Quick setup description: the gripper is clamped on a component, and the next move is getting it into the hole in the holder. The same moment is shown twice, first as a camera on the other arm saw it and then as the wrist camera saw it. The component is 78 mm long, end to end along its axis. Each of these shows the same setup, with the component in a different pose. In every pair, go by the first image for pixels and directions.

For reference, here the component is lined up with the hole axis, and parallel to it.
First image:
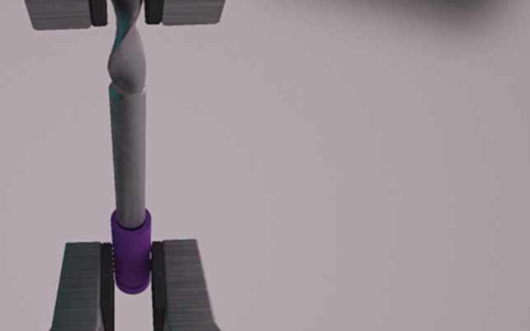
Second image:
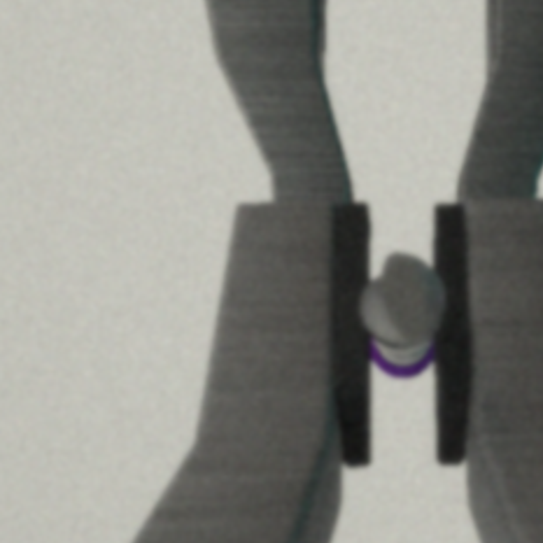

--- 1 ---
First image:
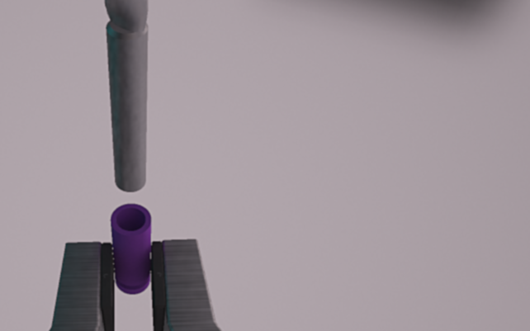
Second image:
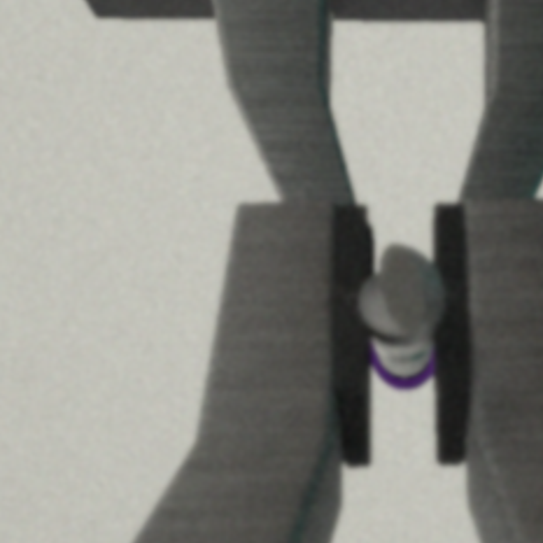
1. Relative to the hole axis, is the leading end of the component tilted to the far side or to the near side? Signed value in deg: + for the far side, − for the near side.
1
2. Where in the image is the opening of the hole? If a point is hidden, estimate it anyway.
[130, 219]
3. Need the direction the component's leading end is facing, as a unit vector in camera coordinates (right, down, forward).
[0.00, 0.58, 0.81]

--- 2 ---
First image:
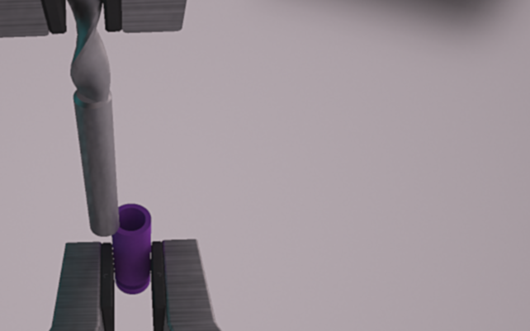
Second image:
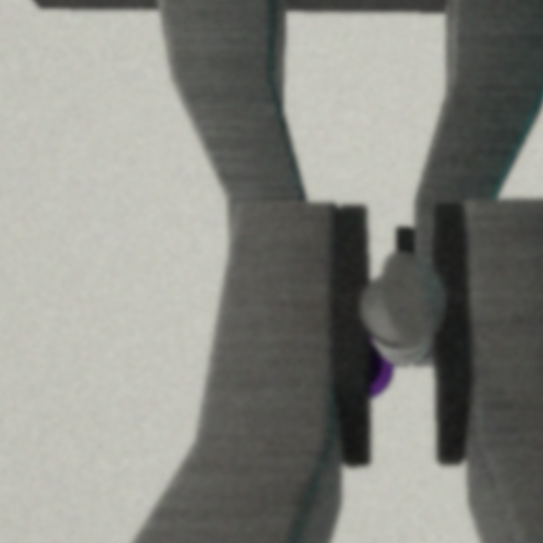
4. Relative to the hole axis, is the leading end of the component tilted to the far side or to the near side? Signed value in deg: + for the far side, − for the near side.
0
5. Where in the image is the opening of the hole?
[130, 219]
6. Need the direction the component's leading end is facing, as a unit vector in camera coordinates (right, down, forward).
[0.01, 0.60, 0.80]

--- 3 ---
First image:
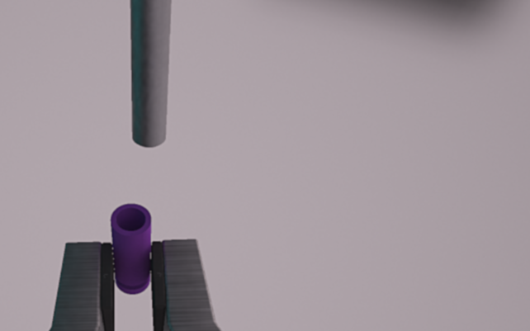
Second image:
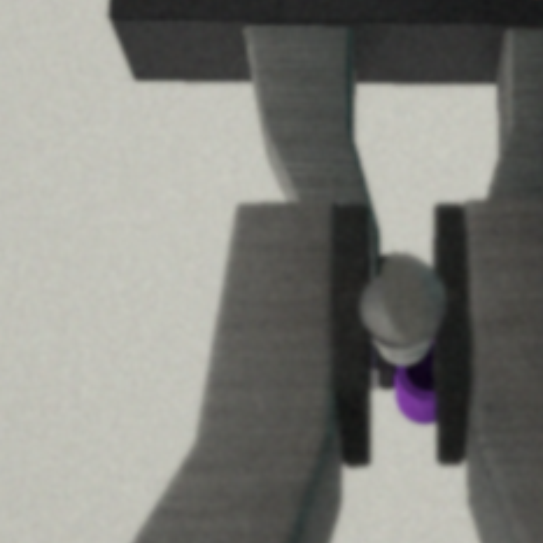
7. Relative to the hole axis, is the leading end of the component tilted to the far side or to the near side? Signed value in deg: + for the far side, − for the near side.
-8
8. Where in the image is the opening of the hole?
[130, 219]
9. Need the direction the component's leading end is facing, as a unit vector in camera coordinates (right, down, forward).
[0.00, 0.70, 0.71]

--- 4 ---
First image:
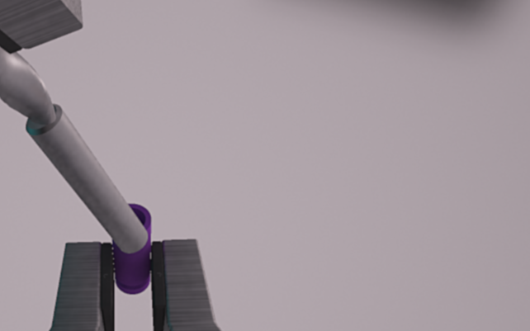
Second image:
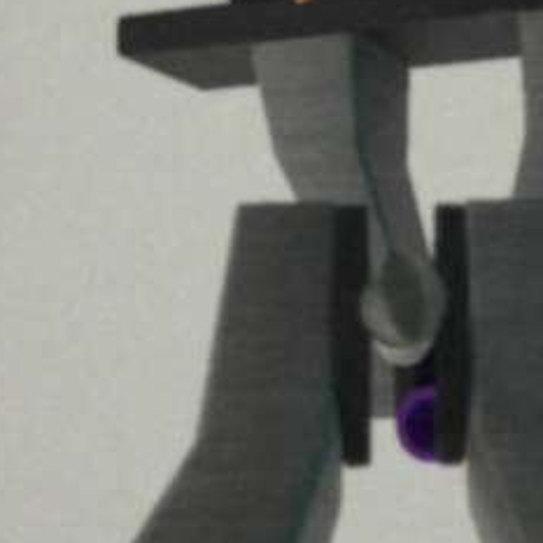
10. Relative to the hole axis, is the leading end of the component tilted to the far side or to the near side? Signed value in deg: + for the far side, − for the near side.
1
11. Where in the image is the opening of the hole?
[130, 219]
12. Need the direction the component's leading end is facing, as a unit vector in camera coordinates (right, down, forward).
[0.38, 0.53, 0.76]

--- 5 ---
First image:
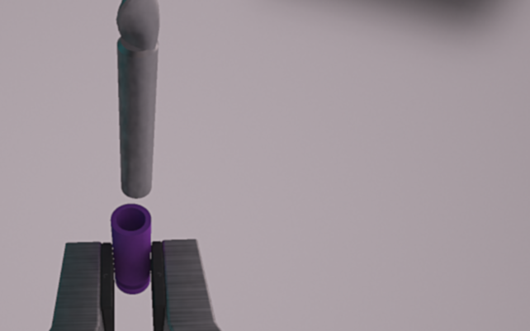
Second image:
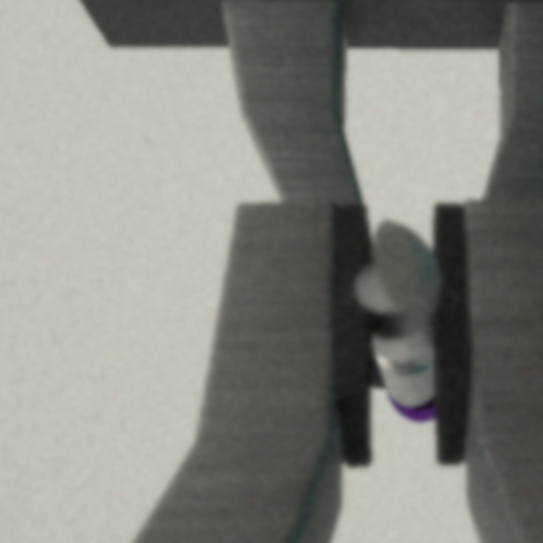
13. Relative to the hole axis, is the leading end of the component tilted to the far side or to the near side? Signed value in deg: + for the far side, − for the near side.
3
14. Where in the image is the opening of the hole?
[130, 219]
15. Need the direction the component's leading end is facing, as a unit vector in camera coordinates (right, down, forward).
[-0.01, 0.55, 0.84]
